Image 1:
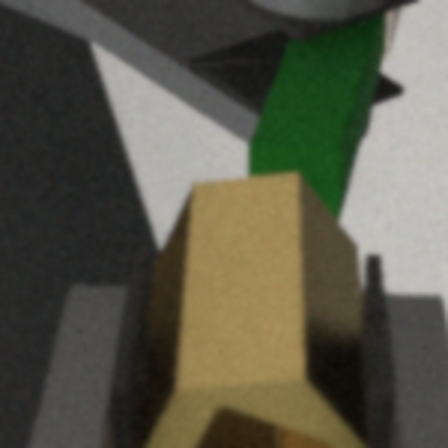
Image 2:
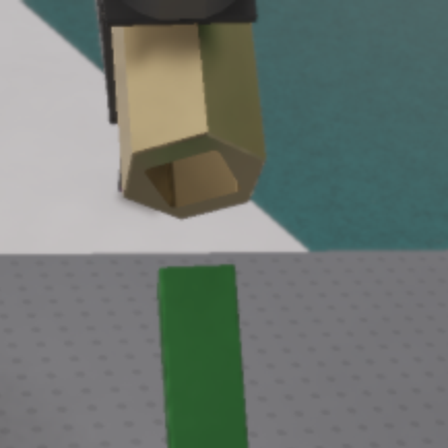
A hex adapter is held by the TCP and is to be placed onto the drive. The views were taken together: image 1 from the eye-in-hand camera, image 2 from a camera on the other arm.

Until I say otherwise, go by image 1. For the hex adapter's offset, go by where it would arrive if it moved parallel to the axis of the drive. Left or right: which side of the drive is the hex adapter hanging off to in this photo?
left
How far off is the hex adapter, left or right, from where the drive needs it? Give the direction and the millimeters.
1 mm left
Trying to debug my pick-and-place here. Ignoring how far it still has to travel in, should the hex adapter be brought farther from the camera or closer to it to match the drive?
Closer
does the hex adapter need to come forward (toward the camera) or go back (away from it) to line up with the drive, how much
forward, 1 mm
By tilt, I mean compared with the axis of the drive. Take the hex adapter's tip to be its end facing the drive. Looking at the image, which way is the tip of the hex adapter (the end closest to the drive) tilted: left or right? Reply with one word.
left
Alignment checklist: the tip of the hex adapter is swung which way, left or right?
left
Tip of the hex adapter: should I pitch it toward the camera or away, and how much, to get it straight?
Toward, 3°
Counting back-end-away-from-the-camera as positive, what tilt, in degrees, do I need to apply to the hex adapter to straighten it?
3 degrees
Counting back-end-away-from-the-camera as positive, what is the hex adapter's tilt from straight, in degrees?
-3 degrees
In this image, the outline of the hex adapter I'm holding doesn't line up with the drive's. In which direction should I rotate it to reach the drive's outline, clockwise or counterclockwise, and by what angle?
Counterclockwise, 23°.
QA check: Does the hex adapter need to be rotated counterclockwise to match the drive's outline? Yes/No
Yes
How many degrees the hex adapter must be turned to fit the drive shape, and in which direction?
23° counterclockwise
